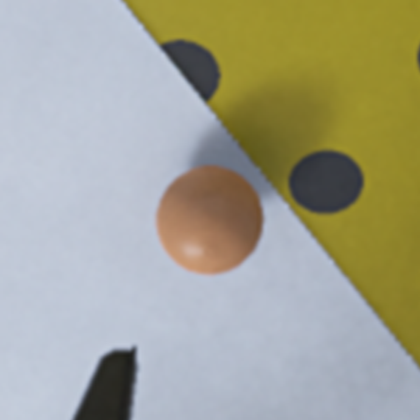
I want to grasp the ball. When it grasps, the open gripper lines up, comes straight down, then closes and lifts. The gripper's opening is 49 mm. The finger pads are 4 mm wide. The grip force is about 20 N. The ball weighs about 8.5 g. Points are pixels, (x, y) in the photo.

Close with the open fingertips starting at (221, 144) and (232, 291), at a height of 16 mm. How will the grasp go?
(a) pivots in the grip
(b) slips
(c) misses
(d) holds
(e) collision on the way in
d
